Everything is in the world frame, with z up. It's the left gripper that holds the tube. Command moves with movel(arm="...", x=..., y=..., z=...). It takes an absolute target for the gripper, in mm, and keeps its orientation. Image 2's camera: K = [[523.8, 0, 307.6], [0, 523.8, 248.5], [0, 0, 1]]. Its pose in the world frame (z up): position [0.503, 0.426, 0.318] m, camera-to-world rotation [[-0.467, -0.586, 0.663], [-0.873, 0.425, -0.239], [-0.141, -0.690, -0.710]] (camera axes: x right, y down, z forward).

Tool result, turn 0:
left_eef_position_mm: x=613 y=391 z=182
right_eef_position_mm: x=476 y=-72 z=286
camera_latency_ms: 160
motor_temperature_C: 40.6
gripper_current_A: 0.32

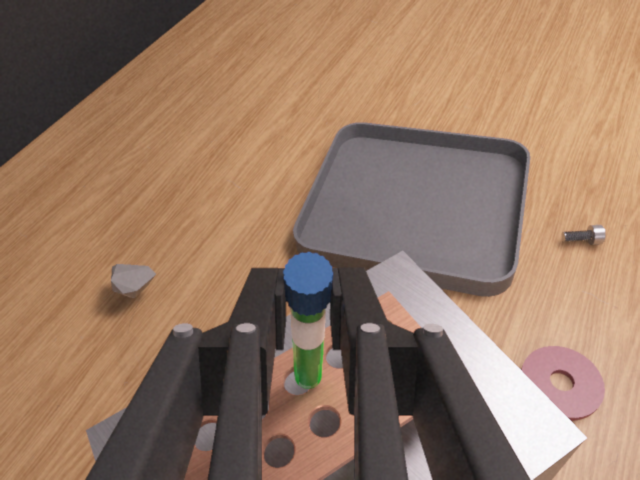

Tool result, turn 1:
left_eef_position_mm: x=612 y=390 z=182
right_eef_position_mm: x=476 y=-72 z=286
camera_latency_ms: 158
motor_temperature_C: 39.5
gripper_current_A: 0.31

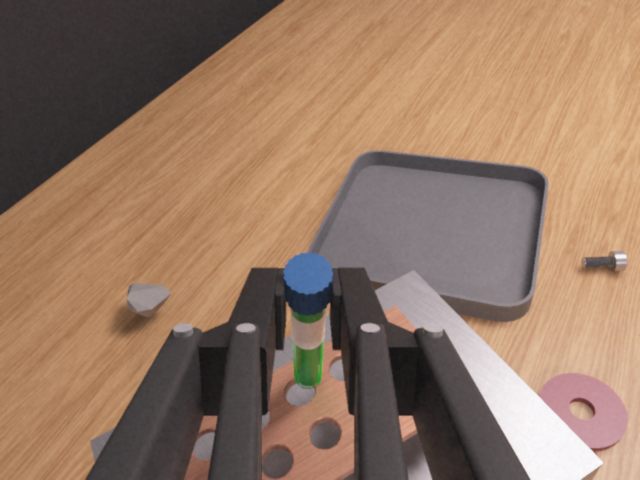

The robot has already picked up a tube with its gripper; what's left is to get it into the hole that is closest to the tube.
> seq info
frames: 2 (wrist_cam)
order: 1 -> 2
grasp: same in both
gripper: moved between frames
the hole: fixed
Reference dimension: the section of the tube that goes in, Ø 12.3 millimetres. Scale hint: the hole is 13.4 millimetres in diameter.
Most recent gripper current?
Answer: 0.31 A

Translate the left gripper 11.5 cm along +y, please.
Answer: movel(arm="left", x=612, y=505, z=182)
